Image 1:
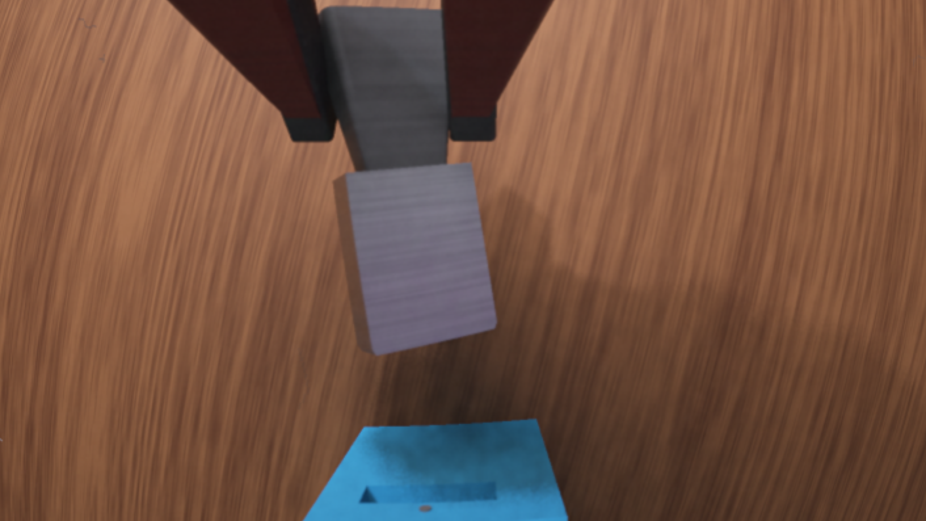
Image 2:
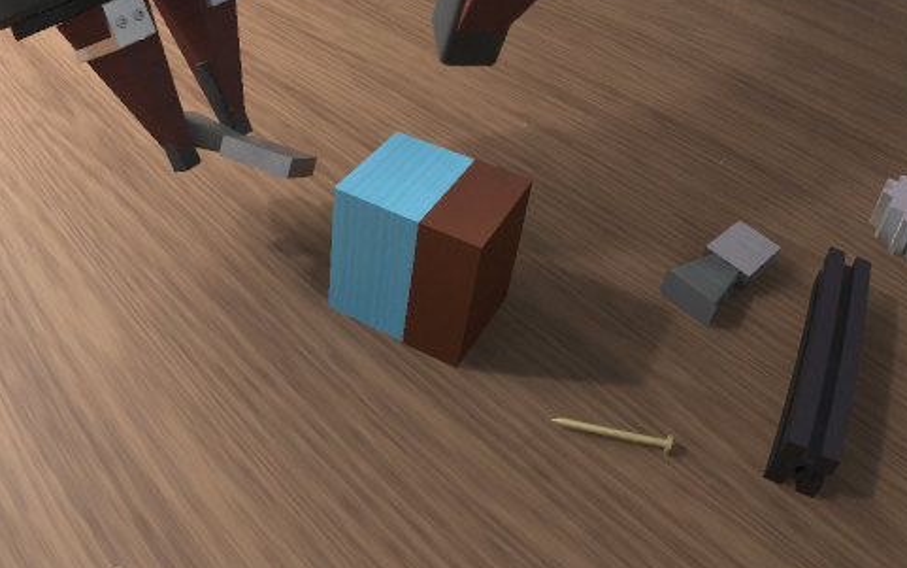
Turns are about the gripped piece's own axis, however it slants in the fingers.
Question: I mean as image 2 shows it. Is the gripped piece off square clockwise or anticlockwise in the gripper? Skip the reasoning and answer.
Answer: clockwise
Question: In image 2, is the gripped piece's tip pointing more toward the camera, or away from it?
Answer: toward
